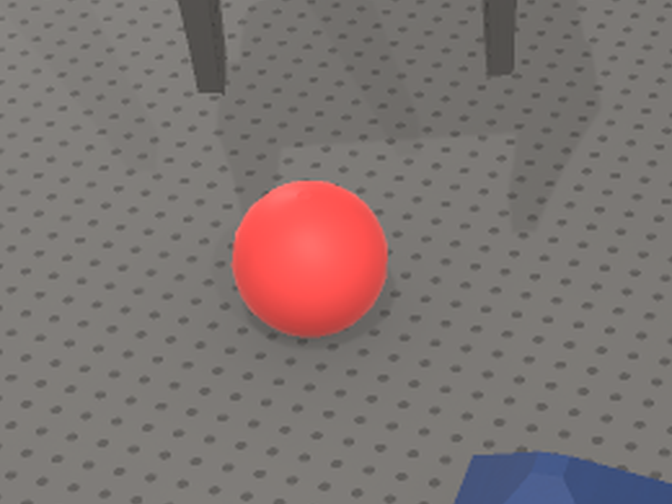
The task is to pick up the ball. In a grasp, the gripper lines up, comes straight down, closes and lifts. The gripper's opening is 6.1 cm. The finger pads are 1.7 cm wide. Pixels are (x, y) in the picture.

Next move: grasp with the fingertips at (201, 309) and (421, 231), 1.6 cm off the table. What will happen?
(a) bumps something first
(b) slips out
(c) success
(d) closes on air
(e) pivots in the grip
c
